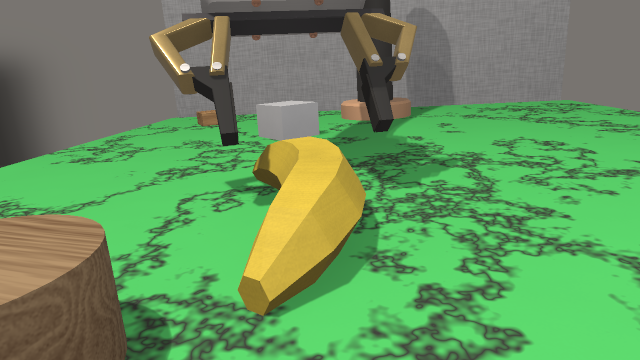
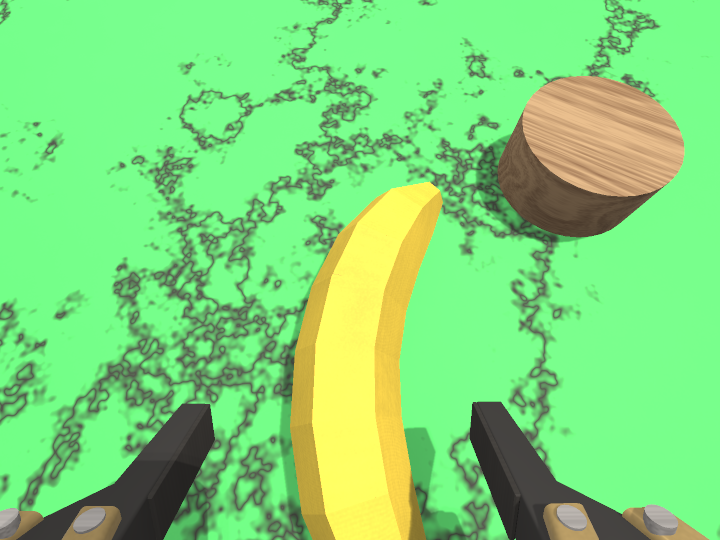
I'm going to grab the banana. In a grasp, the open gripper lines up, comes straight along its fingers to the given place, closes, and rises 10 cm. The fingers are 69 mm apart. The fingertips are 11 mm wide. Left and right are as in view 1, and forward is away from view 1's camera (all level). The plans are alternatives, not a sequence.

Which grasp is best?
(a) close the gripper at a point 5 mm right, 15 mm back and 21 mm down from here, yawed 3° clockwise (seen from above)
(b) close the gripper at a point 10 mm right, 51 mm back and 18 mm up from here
(a)

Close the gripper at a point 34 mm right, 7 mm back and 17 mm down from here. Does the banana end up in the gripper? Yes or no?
No

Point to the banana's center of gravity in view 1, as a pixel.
[306, 185]

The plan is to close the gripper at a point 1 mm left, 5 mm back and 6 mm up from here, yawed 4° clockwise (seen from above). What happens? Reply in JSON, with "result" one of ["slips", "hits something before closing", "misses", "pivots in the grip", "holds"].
{"result": "misses"}

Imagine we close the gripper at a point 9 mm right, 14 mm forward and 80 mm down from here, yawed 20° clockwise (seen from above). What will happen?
A finger hits the table on the way in.

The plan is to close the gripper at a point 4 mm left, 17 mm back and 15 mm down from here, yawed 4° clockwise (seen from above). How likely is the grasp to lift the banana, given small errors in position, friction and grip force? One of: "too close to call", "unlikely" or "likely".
too close to call
